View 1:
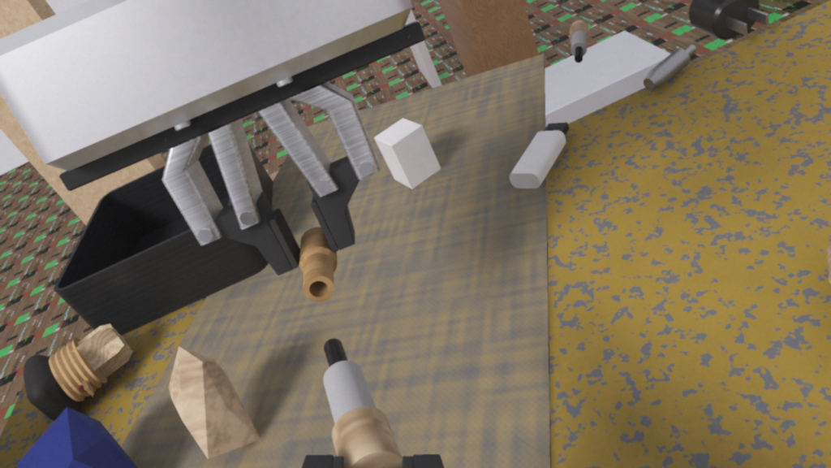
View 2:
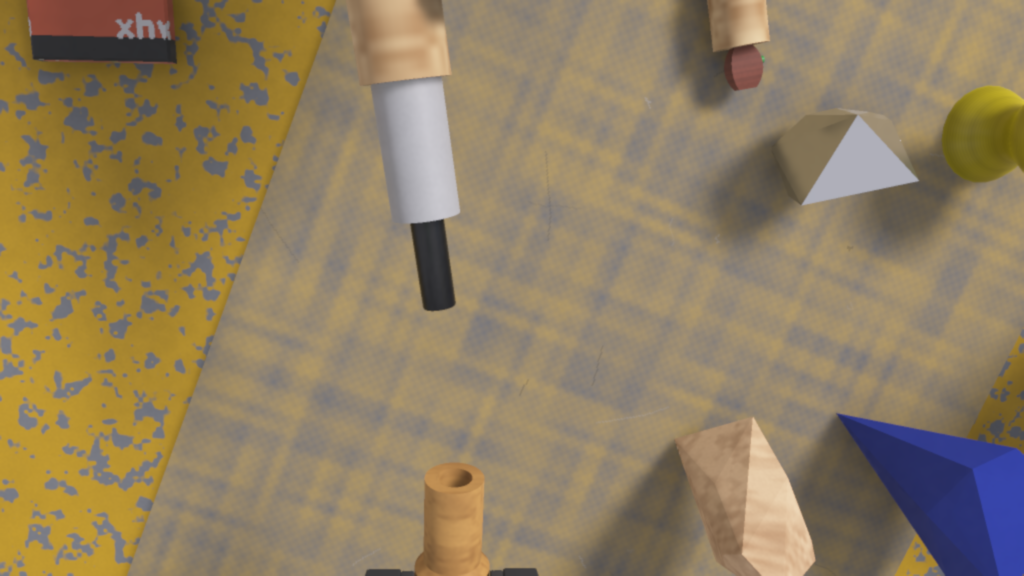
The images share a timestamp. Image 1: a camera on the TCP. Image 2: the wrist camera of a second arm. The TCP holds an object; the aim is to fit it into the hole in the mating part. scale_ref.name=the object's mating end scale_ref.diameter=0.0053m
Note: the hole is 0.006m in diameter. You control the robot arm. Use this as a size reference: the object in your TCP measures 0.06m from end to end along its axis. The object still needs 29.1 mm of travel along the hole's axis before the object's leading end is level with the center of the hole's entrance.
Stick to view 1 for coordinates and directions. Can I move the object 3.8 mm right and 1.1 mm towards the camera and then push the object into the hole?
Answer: Not yet. That move goes the wrong way. Tilt the object's tail end 9.3° left, pivoting on its tip. Shift the object 3.8 mm left and 1.1 mm towards the camera. Then guide it straight in.
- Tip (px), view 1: [332, 345]
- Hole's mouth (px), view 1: [318, 289]
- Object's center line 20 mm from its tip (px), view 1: [347, 390]
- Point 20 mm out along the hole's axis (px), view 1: [318, 324]
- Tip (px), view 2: [439, 306]
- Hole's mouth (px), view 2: [454, 477]
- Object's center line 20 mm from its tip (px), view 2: [420, 180]
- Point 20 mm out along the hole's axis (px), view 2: [457, 366]
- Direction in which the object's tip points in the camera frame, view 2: [0.12, 0.96, 0.26]
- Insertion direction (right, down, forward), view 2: [-0.05, 0.96, 0.29]
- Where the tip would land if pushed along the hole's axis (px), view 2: [436, 469]
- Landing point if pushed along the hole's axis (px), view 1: [330, 291]
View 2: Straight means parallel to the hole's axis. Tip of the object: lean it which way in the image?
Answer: Left
